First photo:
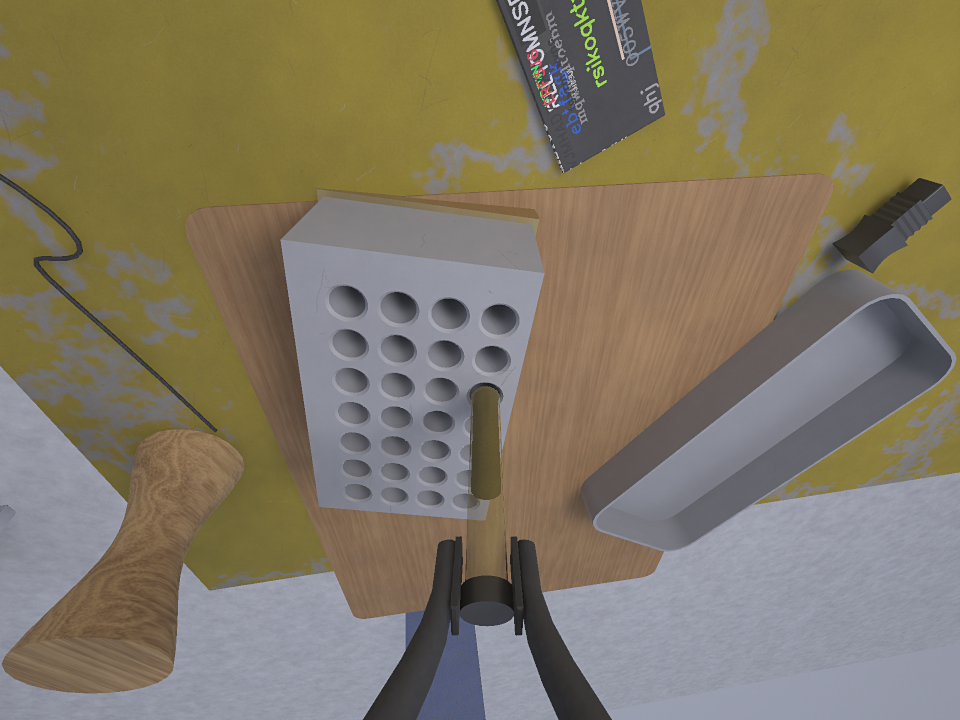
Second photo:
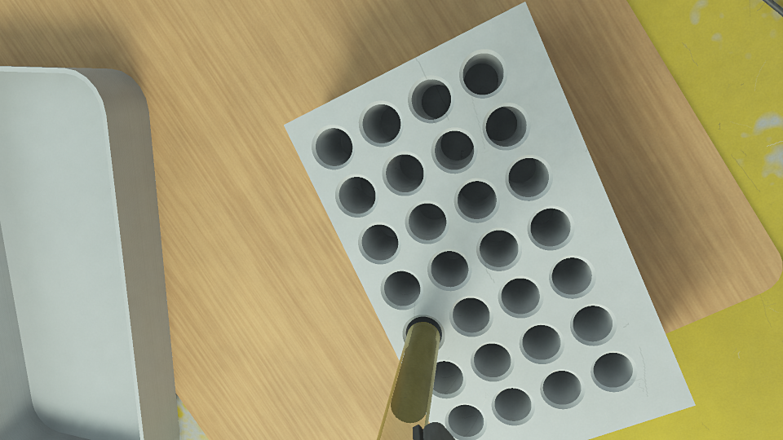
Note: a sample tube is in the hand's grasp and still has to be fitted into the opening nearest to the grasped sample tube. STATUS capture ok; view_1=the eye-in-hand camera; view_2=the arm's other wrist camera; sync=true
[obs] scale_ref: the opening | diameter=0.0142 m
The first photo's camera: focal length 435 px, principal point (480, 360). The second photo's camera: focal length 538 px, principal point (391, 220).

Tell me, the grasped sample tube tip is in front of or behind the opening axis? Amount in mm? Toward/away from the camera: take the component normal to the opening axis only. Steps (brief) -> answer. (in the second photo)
The second photo: tip at (423, 336), opening at (423, 334)
The first photo: tip at (485, 395), opening at (484, 396)
Let g be the gap along the axis, d the offset away from the second photo's camera, and s the offset to the right in the second photo
s ≈ 0.1 mm
In the second photo it looks 0.5 mm out along the axis: 0.4 g + 0.91 d = 0.5
In the first photo it looks -0.3 mm out along the axis: 0.66 g - 0.54 d - 0.52 s = -0.3
Solving: g = 0.1 mm, d = 0.5 mm
Answer: behind, 0.5 mm
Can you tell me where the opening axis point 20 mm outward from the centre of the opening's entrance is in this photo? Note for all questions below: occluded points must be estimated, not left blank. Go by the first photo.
(485, 428)
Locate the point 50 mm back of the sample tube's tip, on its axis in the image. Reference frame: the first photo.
(486, 487)
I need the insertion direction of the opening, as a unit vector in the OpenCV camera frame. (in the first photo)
[0.01, -0.59, 0.80]
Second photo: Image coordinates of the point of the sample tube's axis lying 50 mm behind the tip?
(409, 404)
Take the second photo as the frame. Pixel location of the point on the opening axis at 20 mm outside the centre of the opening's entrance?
(418, 357)
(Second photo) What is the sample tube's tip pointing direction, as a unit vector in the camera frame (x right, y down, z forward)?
[0.14, -0.19, 0.97]
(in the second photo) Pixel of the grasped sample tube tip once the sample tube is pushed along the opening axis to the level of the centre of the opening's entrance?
(423, 336)
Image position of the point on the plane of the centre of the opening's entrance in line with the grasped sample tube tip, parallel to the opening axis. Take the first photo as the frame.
(485, 395)
